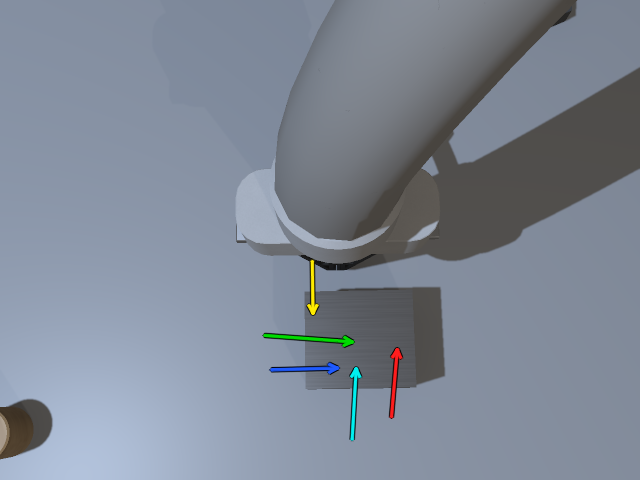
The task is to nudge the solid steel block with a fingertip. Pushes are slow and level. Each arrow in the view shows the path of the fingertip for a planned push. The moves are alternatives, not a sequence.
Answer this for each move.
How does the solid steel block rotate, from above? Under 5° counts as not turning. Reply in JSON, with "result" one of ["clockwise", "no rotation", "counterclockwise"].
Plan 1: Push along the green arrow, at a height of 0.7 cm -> {"result": "no rotation"}
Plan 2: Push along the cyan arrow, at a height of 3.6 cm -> {"result": "no rotation"}
